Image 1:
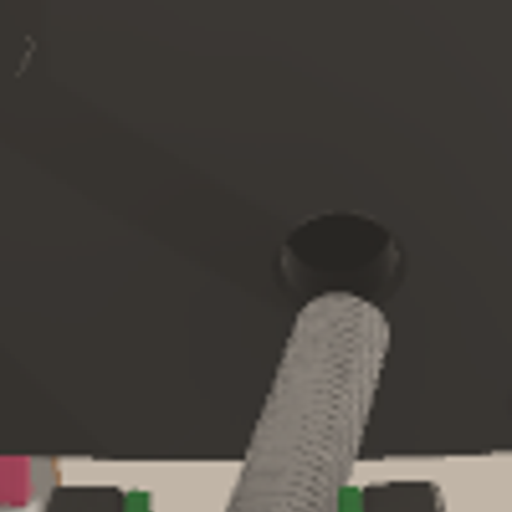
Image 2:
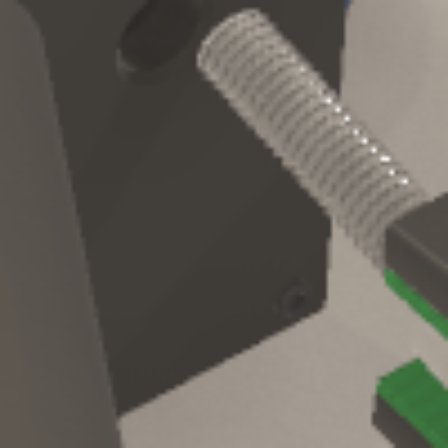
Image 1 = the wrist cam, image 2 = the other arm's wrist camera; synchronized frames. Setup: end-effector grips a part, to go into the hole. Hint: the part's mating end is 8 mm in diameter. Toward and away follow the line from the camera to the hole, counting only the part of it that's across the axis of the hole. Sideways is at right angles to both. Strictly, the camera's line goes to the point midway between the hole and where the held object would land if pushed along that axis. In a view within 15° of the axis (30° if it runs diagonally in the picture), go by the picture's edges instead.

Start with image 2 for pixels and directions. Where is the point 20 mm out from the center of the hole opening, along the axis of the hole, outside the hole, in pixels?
(304, 158)
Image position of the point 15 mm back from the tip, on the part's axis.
(331, 152)
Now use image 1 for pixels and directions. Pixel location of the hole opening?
(339, 264)
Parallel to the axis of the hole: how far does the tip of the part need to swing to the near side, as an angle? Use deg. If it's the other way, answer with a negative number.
0
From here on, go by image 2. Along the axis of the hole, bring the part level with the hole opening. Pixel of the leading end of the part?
(202, 16)
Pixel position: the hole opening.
(165, 34)
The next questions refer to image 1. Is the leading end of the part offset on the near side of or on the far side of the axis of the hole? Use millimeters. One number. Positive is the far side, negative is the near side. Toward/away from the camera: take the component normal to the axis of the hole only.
4.3
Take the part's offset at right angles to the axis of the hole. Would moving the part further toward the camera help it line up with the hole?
Yes
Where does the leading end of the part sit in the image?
(343, 329)
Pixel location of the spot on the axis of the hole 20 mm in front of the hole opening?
(347, 400)
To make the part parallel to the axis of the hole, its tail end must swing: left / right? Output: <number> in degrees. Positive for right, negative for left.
12
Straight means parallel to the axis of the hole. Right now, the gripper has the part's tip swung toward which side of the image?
Right
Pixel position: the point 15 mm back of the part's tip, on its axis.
(308, 434)
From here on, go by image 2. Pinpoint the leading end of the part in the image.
(228, 39)
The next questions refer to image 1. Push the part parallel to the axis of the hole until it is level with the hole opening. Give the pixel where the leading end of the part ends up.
(341, 305)
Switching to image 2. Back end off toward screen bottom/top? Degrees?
Toward screen bottom, 6°
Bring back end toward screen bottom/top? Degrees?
Toward screen top, 6°
